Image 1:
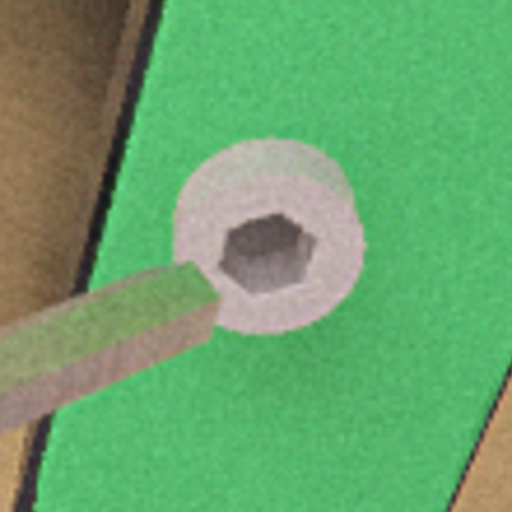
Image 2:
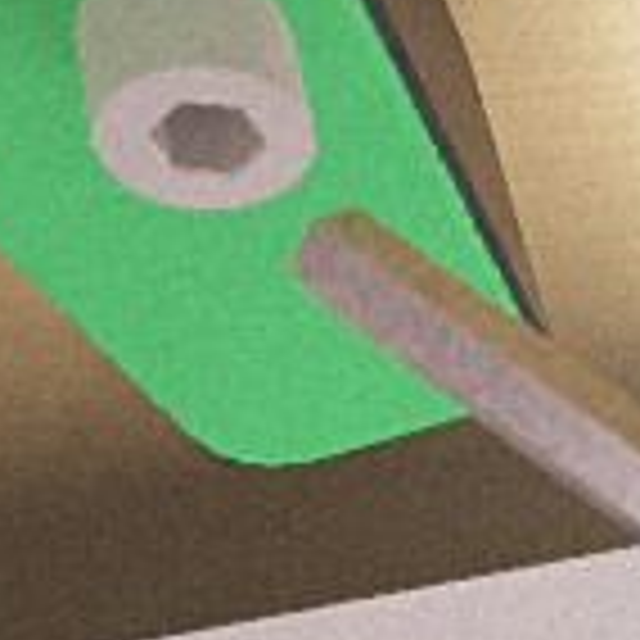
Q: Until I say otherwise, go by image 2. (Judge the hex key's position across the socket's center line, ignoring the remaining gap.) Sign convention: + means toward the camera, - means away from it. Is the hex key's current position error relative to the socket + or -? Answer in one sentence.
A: The error is +.
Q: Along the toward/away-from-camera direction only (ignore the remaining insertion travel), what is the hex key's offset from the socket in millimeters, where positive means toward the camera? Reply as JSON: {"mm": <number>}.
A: {"mm": 2.3}
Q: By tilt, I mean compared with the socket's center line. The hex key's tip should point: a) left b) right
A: b
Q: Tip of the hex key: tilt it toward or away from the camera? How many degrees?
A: Toward, 12°
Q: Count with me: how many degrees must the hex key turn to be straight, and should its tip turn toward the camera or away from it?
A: 12 degrees, toward the camera.
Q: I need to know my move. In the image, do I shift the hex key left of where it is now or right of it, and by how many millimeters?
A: Left of it, 7.0 mm
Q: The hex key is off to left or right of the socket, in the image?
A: Right
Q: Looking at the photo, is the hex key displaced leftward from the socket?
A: No
